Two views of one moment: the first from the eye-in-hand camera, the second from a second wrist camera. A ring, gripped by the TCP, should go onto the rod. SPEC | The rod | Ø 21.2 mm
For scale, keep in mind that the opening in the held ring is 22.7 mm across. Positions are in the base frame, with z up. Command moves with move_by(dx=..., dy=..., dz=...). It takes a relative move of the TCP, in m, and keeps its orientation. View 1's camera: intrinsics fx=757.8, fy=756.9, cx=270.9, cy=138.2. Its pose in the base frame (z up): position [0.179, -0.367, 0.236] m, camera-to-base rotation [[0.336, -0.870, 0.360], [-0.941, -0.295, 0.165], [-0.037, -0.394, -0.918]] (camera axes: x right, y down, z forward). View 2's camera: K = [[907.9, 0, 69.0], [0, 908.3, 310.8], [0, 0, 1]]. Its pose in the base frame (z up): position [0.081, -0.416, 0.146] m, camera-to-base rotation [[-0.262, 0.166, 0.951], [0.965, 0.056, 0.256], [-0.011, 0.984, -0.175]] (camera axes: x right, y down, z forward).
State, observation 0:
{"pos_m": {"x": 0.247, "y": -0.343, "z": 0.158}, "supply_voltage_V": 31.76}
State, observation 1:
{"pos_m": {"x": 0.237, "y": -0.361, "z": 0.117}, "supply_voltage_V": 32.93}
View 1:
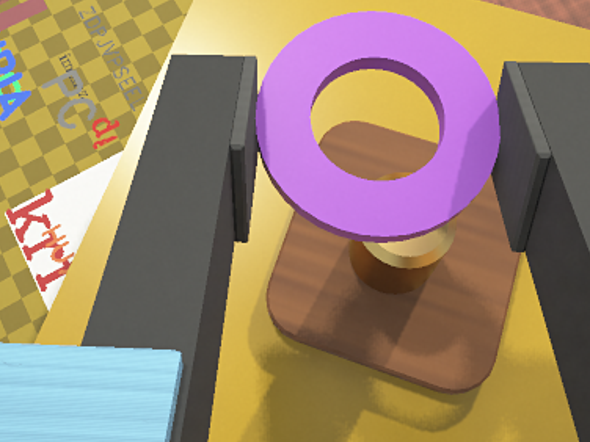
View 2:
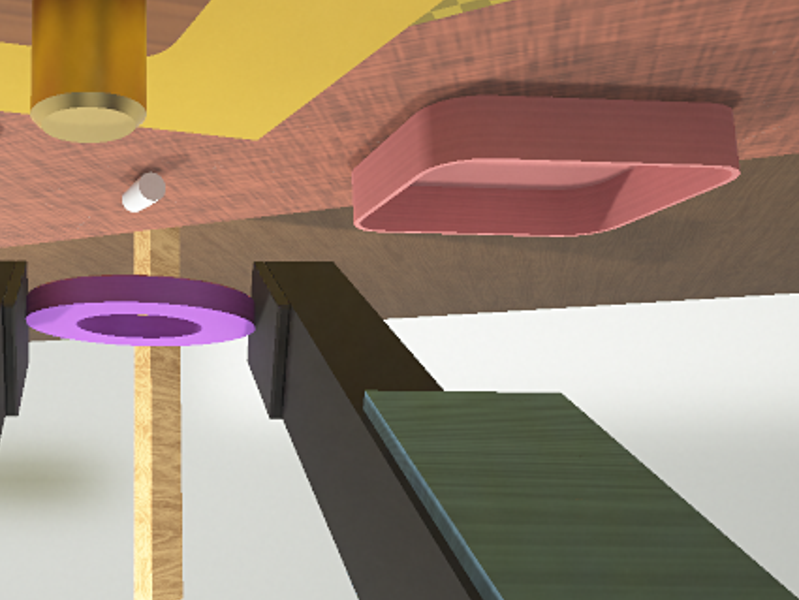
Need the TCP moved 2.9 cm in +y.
move_by(dx=0.000, dy=0.029, dz=0.000)

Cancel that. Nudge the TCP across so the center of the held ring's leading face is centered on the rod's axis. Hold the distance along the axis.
move_by(dx=-0.003, dy=-0.011, dz=0.000)

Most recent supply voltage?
32.93 V

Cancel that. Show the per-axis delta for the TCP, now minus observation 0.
{"x": -0.010, "y": -0.018, "z": -0.041}
